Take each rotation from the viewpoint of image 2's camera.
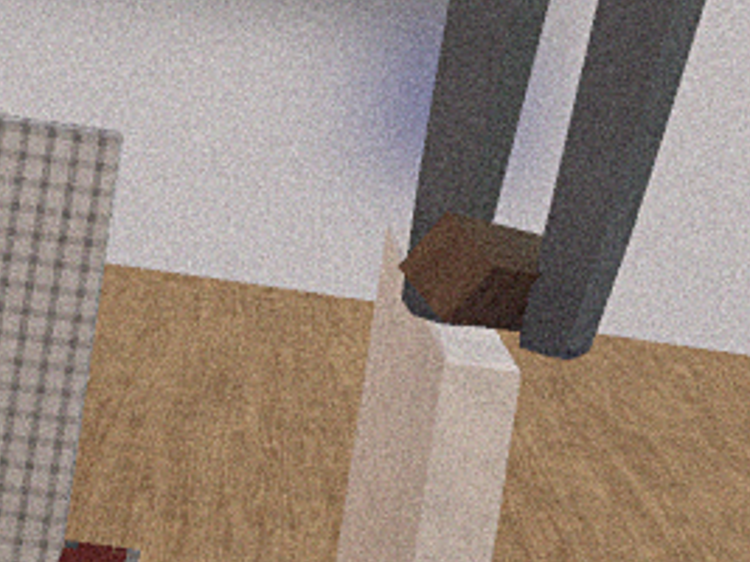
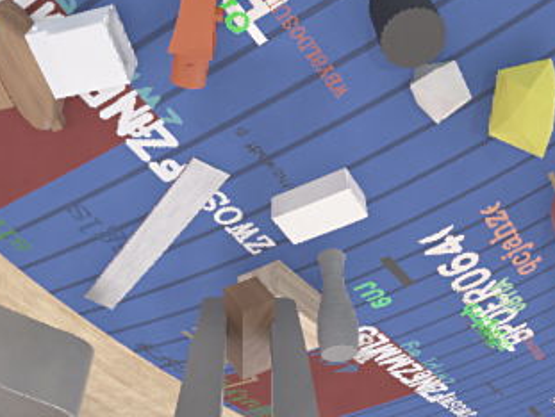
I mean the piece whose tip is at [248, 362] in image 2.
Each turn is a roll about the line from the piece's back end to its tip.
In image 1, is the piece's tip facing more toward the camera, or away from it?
toward
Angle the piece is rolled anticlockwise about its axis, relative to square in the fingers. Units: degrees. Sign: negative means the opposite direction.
31
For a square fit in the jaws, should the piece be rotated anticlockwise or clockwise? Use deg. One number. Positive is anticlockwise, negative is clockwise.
-31
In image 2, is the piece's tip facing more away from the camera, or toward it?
away
